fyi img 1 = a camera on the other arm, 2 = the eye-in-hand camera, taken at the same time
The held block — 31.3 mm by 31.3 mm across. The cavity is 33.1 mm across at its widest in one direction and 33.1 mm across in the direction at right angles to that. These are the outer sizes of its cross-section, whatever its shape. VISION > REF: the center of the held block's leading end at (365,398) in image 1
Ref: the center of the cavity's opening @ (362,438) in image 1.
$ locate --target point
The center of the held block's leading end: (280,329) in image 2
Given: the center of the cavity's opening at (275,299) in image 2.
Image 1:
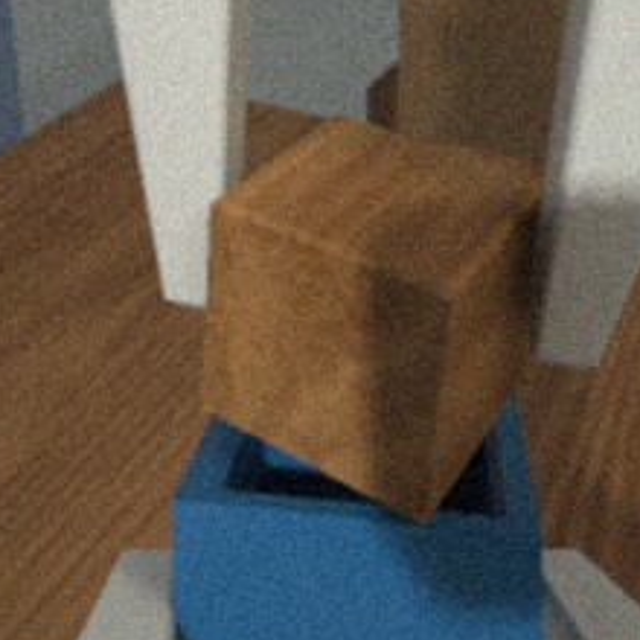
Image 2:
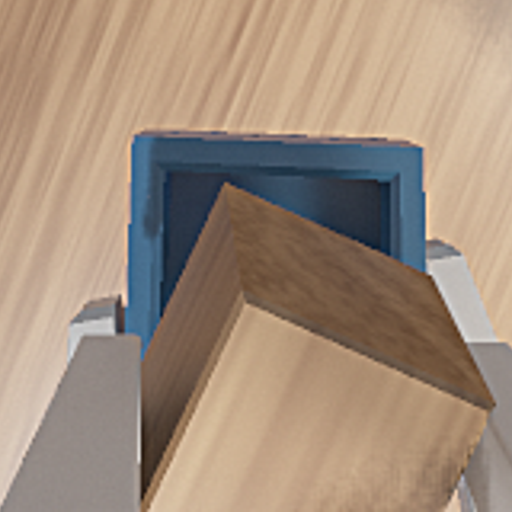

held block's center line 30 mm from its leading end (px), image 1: (384,199)
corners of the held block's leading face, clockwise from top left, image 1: (210,412), (323,303), (513,384), (420,522)
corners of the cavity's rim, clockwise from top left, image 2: (163,171), (390,181), (394,435), (155,420)
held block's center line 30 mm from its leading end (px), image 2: (308,467)
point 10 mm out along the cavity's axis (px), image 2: (275,311)
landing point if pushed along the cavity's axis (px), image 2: (279,320)
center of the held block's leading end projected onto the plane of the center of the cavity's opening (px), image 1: (365,448)

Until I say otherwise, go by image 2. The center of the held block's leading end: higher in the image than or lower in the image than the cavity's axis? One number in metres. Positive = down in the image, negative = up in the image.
+0.003

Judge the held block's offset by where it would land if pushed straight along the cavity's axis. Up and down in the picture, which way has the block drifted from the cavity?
Down

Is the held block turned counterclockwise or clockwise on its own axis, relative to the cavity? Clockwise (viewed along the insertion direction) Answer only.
clockwise

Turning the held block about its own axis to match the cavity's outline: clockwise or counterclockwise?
counterclockwise

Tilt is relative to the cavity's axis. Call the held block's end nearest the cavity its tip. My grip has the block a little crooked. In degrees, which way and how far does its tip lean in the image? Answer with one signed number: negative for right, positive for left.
5°

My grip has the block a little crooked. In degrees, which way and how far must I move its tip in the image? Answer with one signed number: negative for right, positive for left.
-5°

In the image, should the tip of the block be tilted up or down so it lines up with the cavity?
down

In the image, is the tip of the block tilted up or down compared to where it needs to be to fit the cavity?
up

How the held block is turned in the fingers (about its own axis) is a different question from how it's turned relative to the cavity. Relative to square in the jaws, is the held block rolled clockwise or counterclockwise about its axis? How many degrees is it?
clockwise, 23 degrees

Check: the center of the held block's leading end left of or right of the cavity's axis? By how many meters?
right, 0.001 m
